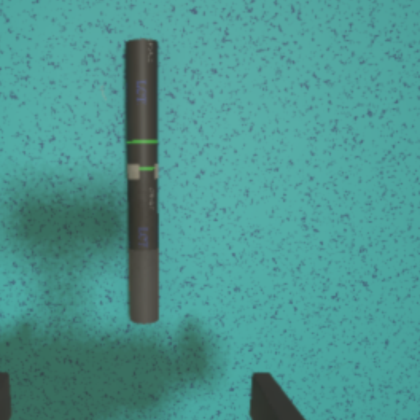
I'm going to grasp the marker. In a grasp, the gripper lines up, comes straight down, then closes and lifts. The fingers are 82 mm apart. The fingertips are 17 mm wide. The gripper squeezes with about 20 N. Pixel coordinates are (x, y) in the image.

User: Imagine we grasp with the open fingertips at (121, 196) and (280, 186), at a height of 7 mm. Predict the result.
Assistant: It's held firmly, and lifts cleanly.
